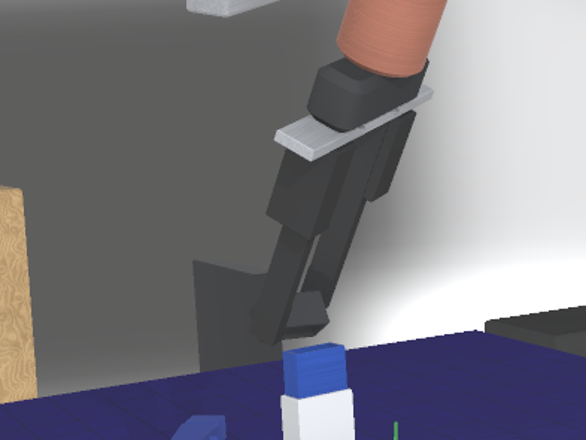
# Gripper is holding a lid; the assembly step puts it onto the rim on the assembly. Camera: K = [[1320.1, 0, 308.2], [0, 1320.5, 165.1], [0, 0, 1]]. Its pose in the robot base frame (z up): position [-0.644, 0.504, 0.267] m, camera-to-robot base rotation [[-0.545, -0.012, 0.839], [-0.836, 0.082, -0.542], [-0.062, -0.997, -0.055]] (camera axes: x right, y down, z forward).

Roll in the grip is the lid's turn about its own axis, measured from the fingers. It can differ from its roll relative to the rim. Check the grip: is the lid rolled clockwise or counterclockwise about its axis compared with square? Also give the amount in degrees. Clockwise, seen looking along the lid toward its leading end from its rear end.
14 degrees clockwise
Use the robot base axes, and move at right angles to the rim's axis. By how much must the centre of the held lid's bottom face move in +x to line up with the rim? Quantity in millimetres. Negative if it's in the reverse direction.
-19.1
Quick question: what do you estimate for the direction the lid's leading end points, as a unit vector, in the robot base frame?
[-0.52, 0.06, -0.85]
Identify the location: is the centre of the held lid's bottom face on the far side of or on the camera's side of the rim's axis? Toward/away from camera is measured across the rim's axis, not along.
Far side
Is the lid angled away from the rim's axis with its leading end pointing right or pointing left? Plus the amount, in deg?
13 degrees right
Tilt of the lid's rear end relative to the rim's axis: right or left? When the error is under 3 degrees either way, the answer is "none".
Left
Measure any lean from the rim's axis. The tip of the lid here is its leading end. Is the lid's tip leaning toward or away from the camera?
It's leaning toward the camera.
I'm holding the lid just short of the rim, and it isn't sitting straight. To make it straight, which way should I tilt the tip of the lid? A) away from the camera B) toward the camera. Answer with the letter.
A
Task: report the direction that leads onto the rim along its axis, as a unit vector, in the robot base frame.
[0.00, 0.00, -1.00]
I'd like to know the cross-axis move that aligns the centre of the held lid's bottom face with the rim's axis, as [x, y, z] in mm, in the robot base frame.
[-19.1, 0.7, 0.0]
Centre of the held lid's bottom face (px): (294, 332)
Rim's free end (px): (313, 348)
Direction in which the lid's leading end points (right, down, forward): [0.28, 0.86, -0.42]
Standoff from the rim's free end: 5.8 mm
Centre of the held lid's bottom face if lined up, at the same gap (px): (313, 337)
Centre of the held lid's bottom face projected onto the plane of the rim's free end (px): (294, 343)
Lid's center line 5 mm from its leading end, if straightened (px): (293, 323)
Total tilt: 31 degrees
